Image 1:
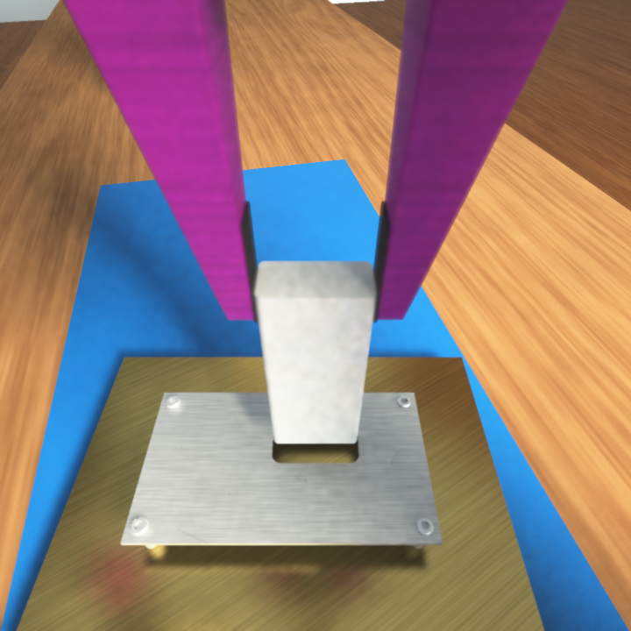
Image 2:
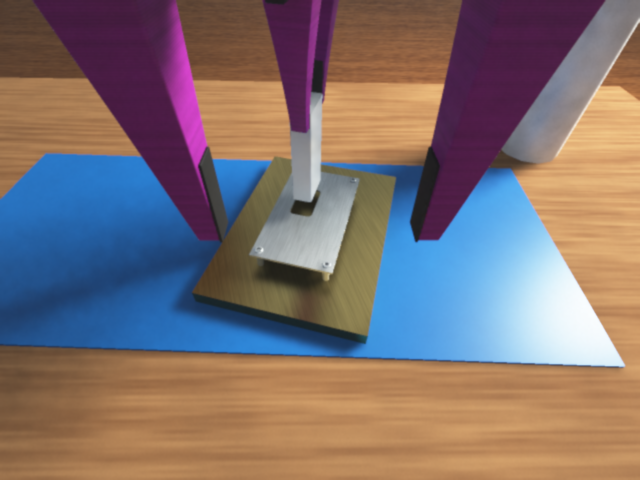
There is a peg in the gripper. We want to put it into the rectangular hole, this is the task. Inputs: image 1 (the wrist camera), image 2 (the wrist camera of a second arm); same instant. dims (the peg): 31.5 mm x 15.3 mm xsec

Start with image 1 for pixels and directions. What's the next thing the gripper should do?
It's lined up and straight, so slide it straight in.
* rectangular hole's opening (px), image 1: [315, 440]
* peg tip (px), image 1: [315, 425]
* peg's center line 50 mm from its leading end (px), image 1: [315, 340]
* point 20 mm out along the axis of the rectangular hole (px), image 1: [315, 415]
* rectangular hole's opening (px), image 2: [305, 201]
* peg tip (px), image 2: [307, 188]
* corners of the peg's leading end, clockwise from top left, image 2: [303, 175], [320, 178], [311, 202], [292, 199]
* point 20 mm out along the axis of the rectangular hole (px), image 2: [305, 183]
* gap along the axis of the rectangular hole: 14.7 mm
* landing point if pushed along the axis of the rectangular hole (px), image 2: [307, 201]
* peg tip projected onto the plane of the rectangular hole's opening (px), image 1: [315, 444]
